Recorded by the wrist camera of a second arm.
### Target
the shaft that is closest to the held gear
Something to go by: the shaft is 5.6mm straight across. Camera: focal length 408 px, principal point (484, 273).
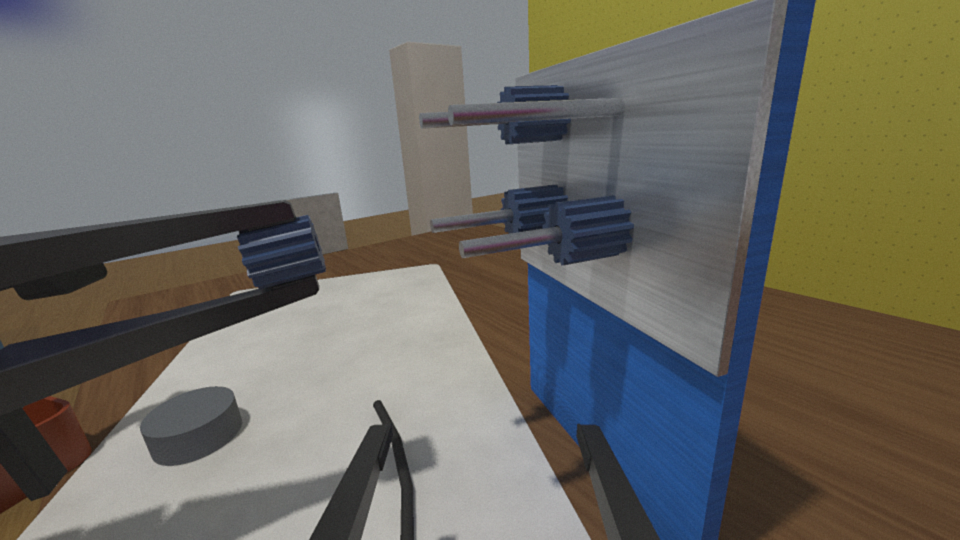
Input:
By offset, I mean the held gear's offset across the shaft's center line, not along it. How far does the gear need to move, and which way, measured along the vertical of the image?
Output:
0.7 mm toward the top
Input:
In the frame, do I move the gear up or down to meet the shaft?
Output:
up
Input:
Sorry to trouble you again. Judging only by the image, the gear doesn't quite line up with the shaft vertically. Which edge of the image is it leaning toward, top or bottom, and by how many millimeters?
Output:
Bottom, 0.7 mm
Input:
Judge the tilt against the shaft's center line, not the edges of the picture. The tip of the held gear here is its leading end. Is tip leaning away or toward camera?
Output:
toward
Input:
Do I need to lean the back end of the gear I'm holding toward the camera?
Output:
Yes.
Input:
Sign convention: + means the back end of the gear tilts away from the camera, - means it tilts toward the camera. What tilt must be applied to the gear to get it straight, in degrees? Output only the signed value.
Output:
-2
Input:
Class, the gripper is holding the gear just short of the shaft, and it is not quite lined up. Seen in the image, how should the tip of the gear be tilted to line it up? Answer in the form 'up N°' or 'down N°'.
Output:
down 6°
